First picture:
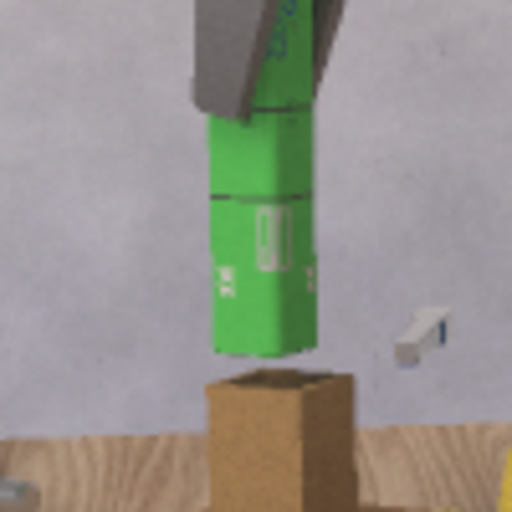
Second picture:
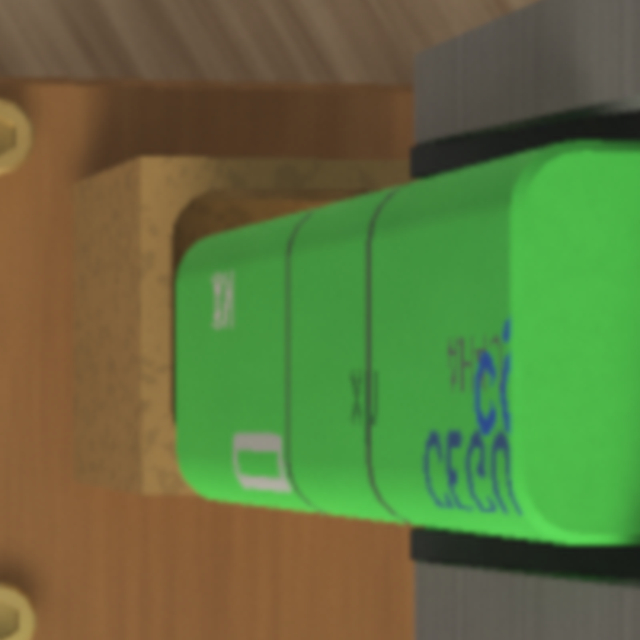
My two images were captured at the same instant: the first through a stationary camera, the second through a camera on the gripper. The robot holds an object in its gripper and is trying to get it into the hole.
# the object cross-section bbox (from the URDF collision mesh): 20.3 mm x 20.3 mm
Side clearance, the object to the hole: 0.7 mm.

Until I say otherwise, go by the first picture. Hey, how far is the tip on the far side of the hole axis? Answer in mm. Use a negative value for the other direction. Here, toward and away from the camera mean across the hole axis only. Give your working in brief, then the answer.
The first picture: tip at (265, 349), hole at (280, 379)
The second picture: tip at (305, 368), hole at (306, 325)
Let g be the gap along the axis, d the offset away from the first picture's camera, and s the offset to the right in the first picture
s ≈ -3.3 mm
In the first picture it looks 7.3 mm out along the axis: 0.98 g + 0.18 d = 7.3
In the second picture it looks 3.2 mm across the axis (down is positive): -0.89 d - 0.45 s = 3.2
Solving: g = 7.8 mm, d = -1.9 mm
Final answer: -1.9

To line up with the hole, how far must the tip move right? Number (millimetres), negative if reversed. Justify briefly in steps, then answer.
Tip at (265, 349), hole at (280, 379)
Gap along the axis ≈ 7.7 mm
Pushed straight in, it lands at (267, 381)
Its miss has a component of 13.7 px left
Scale that way ≈ 4.12 px/mm
Offset = 13.7 / 4.12 = 3.3 mm
Final answer: 3.3
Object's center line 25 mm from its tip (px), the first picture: (263, 247)
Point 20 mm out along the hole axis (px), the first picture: (278, 298)
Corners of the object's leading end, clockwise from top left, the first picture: (210, 352), (253, 341), (320, 347), (278, 358)
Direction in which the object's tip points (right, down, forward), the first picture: [0.00, 0.98, 0.20]
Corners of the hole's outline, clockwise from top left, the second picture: (170, 187), (437, 190), (438, 461), (171, 463)
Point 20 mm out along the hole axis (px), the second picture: (366, 320)
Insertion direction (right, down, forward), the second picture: [-0.25, -0.01, 0.97]
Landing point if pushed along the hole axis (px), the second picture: (283, 368)

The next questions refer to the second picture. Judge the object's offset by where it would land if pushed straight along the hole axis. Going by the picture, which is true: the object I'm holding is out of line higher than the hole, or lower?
lower

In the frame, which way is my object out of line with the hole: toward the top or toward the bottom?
bottom
